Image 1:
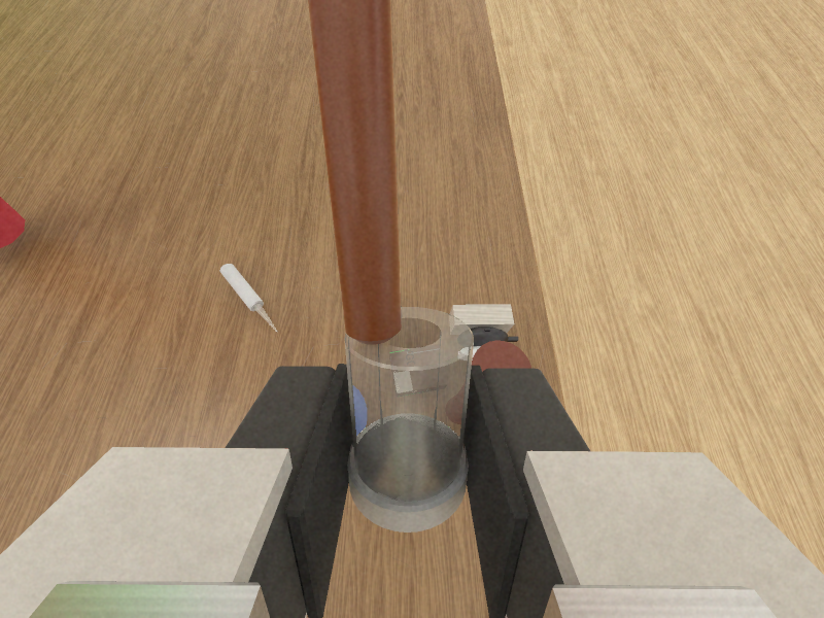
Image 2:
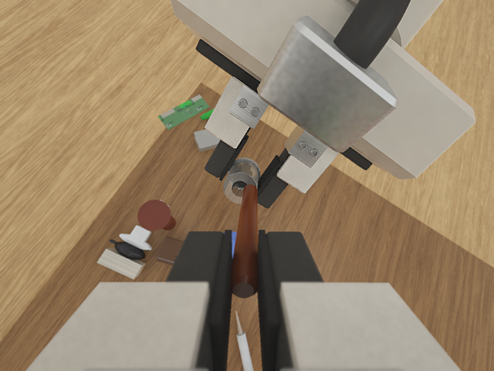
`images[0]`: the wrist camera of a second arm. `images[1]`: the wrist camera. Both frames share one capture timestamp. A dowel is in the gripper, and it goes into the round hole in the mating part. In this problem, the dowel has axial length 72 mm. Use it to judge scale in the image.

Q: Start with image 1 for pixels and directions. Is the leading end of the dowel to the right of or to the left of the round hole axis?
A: left

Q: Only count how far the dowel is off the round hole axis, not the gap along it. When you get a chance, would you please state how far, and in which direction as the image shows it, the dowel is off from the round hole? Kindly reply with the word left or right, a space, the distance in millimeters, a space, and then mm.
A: left 5.6 mm

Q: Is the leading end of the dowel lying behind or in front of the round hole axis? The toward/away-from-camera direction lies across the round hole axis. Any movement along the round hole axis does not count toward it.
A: in front

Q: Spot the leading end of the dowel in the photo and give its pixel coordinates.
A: (374, 334)

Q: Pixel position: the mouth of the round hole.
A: (409, 331)

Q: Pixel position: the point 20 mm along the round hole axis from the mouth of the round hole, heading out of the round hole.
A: (410, 205)

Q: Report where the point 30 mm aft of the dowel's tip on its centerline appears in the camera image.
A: (357, 108)

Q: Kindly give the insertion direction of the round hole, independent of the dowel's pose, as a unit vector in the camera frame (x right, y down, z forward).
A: [-0.01, 0.90, 0.43]

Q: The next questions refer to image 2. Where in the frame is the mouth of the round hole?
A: (240, 188)

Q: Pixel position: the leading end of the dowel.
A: (250, 190)

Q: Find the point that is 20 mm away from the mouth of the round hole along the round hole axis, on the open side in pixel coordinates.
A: (236, 202)

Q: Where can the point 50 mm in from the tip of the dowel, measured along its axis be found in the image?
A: (246, 240)

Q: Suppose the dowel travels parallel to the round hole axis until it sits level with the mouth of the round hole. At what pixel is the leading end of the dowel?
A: (250, 189)

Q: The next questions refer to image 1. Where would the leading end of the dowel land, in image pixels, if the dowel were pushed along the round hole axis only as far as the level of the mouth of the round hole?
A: (374, 341)
